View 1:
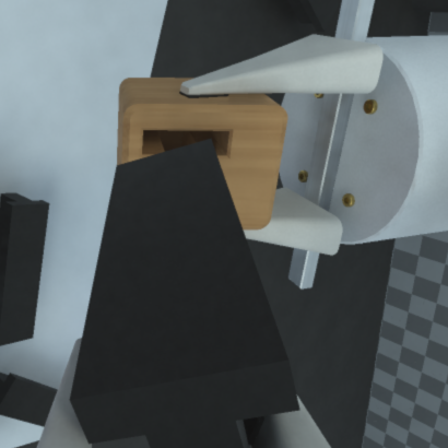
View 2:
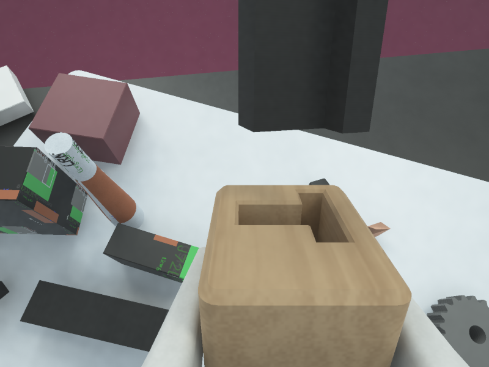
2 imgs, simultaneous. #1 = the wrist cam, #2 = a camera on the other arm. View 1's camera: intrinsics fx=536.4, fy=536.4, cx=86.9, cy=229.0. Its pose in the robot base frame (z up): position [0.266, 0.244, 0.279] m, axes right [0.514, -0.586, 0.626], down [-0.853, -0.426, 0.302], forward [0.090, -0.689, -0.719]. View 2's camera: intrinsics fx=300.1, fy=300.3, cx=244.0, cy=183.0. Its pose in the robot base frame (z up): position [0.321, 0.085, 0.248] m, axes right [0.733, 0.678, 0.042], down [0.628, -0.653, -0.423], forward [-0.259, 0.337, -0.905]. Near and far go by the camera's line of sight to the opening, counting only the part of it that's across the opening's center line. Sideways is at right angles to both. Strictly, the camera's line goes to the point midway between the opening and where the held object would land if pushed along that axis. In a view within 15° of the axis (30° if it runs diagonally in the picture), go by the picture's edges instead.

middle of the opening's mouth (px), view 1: (183, 172)
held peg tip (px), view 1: (175, 195)
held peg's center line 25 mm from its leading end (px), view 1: (178, 234)
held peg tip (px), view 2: (293, 125)
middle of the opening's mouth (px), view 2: (286, 211)
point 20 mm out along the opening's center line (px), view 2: (291, 142)
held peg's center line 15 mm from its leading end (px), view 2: (296, 64)
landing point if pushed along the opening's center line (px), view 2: (287, 202)
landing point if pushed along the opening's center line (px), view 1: (166, 169)
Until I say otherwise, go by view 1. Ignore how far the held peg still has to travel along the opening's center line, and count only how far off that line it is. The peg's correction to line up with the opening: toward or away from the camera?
Away
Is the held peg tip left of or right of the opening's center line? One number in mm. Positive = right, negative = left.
-4.5
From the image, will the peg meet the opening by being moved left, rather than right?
No
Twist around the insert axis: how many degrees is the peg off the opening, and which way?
19°, counterclockwise
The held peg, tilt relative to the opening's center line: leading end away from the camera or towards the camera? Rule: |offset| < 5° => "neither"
neither
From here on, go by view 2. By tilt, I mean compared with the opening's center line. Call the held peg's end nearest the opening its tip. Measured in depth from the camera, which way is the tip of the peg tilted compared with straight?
Toward the camera
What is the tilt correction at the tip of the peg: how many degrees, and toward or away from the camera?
5° away from the camera
